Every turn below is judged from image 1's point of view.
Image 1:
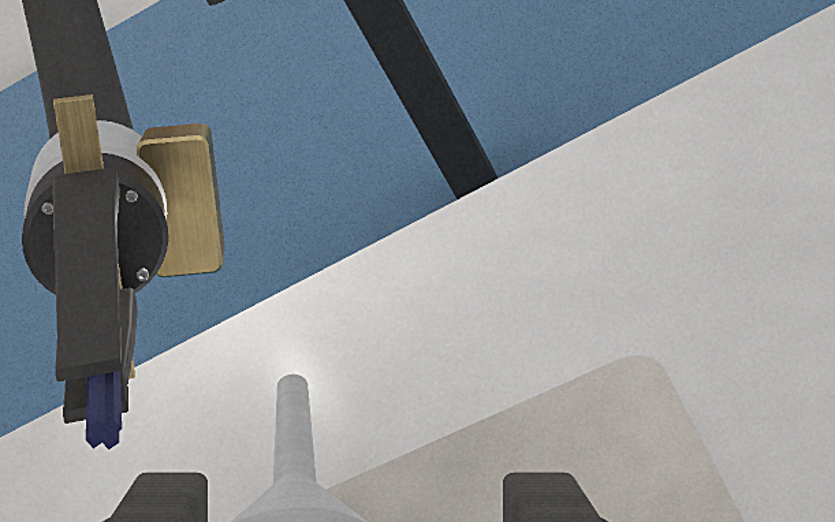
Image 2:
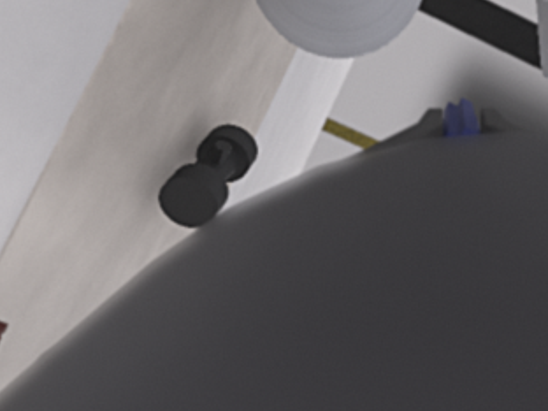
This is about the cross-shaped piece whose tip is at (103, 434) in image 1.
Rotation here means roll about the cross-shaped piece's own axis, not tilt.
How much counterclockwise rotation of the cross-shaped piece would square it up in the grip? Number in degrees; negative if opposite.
-27
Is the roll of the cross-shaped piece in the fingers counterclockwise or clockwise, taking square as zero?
Counterclockwise
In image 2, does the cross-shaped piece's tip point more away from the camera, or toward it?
Away
